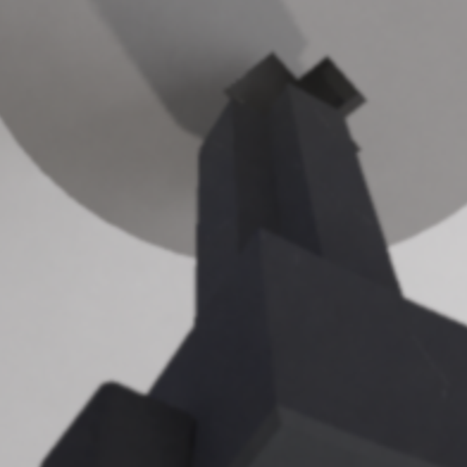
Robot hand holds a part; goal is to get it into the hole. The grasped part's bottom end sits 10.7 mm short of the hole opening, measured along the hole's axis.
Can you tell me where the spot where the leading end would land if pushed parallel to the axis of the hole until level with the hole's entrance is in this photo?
(275, 134)

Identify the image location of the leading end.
(278, 156)

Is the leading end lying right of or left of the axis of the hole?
Left

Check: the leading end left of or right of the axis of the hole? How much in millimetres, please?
3.9 mm left

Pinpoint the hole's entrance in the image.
(293, 121)

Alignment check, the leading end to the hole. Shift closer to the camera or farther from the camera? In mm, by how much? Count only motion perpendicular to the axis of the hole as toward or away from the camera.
2.1 mm closer

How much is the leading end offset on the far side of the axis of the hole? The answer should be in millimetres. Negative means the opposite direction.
2.1

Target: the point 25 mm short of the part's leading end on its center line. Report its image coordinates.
(287, 219)

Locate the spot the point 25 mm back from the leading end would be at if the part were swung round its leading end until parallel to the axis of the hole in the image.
(287, 219)

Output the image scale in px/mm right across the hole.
5.1

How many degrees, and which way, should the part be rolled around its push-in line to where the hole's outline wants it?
19° clockwise.

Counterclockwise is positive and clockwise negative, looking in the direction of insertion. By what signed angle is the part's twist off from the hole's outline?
+19°
